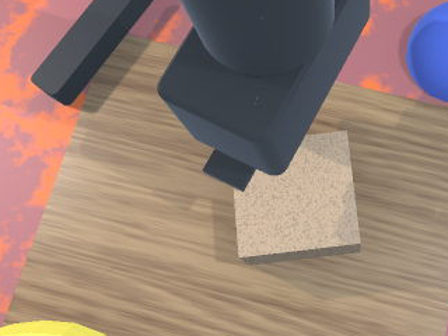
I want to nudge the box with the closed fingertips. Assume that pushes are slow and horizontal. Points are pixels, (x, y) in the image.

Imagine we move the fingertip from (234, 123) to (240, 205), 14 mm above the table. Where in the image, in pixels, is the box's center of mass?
(297, 199)

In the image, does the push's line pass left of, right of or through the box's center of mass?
Left of it

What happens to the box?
It slides, and turns counterclockwise by about 40° (seen from above).
